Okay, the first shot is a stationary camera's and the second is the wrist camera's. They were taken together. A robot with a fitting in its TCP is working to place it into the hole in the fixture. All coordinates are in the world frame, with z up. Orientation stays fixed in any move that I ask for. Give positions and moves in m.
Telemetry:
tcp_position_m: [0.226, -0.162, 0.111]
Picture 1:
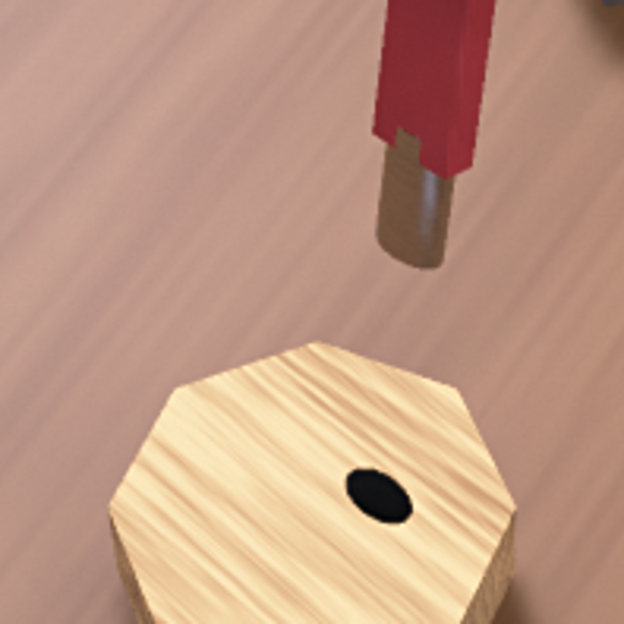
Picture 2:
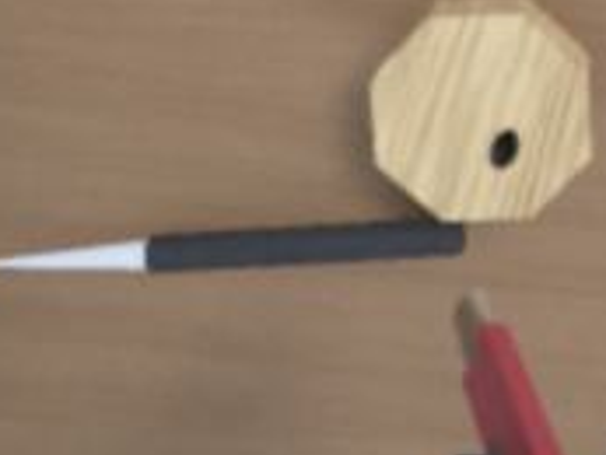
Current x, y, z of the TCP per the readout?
[0.226, -0.162, 0.111]

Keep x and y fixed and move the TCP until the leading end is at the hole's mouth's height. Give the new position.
[0.226, -0.162, 0.056]
